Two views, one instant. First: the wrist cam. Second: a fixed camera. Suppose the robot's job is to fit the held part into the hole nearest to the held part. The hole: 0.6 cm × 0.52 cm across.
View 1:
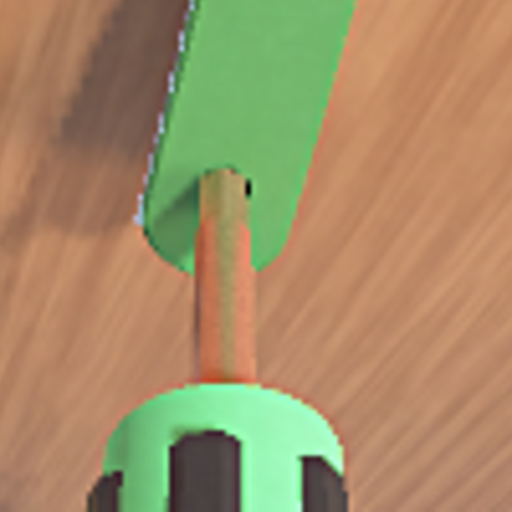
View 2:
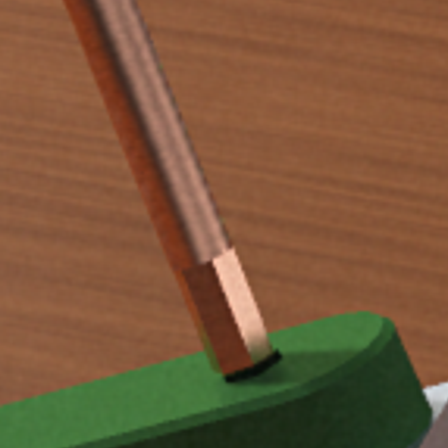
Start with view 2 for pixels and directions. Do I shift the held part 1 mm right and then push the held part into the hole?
No. Tilt the held part's rear end 3° left and 5° towards the camera, pivoting on its tip. Roll it 13° clockwise, as seen from its rear end. Then make that move, and guide it straight in.
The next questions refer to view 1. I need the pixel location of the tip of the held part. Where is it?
[223, 187]
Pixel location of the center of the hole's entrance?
[225, 189]
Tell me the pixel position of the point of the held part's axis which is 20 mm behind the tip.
[223, 295]
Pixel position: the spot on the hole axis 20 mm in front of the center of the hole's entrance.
[202, 291]
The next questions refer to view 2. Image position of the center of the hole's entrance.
[252, 366]
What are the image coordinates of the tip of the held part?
[244, 365]
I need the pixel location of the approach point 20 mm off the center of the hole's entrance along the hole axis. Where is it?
[155, 158]
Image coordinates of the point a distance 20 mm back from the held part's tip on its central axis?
[158, 147]
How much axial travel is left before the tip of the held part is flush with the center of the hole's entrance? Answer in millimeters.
0 mm
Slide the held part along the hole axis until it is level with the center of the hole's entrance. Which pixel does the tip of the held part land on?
[246, 369]
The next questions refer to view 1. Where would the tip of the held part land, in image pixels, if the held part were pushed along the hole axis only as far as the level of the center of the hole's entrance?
[223, 185]
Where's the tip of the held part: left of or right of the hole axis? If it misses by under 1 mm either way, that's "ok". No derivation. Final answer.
ok
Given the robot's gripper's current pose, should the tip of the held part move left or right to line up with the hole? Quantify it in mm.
0 mm
